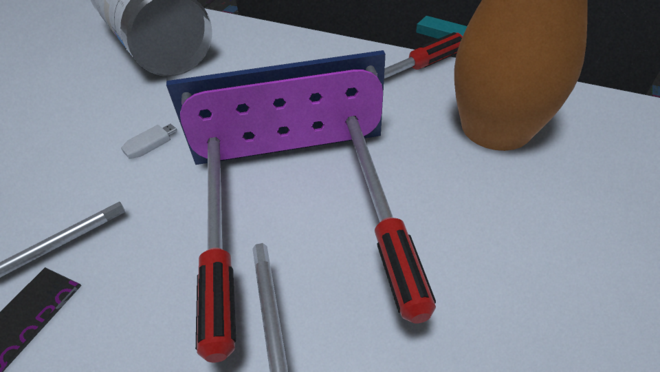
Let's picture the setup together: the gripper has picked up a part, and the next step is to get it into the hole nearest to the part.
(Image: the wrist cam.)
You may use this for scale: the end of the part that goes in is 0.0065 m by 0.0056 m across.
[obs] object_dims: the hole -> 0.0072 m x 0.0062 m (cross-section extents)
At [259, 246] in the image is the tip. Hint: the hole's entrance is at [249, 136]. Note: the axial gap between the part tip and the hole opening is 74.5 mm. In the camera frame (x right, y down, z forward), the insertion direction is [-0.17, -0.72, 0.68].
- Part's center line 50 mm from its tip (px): [276, 356]
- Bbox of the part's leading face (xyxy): [252, 242, 266, 250]
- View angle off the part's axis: 54°
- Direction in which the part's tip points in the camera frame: [-0.22, -0.72, 0.66]
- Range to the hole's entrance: 25.1 cm
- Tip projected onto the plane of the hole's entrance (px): [249, 138]
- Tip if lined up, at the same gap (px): [259, 245]
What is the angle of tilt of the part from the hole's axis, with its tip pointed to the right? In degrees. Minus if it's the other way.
-3
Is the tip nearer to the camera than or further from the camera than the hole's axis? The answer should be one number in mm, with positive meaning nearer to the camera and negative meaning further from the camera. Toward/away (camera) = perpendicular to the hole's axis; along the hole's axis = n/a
-1
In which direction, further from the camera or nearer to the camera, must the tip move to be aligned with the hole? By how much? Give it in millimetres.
Nearer, 1 mm
